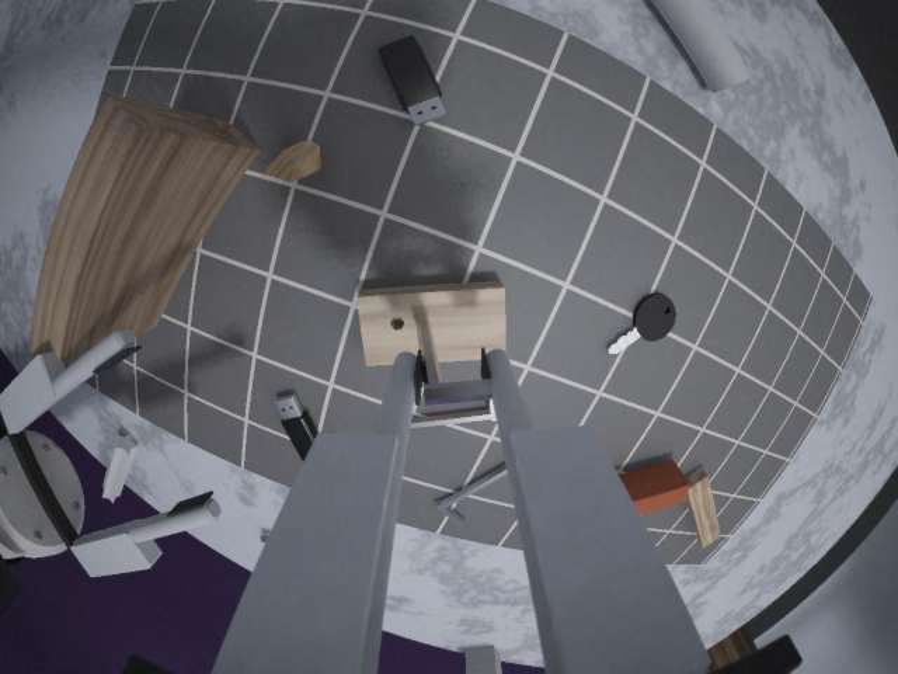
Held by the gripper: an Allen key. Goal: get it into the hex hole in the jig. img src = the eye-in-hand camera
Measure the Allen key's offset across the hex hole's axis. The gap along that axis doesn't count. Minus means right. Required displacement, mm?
11 mm

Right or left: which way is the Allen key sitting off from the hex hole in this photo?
right

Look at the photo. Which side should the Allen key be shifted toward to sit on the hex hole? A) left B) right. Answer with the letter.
A

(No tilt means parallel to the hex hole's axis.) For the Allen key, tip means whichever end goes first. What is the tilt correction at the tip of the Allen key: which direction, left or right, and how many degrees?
Right, 6°
